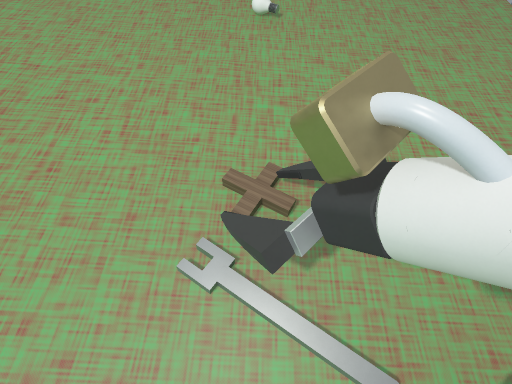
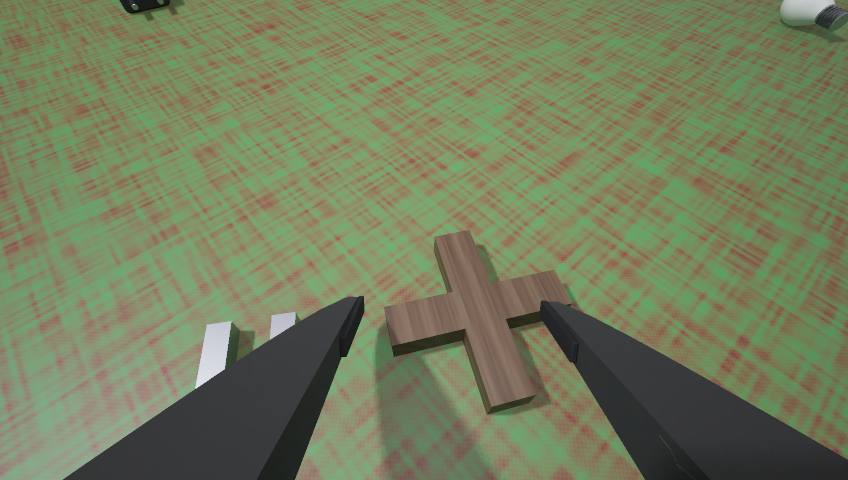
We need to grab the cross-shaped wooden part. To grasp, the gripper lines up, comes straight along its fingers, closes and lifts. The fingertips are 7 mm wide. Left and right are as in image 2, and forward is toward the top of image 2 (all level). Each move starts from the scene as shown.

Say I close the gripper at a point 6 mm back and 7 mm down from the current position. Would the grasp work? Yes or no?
Yes

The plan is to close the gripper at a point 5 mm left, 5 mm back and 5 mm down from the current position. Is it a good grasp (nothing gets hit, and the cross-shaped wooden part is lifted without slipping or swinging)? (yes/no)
yes

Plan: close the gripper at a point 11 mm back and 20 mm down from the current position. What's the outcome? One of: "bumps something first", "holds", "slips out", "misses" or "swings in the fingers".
bumps something first

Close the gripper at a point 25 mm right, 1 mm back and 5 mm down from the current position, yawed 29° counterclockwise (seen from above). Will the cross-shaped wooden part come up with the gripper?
Yes
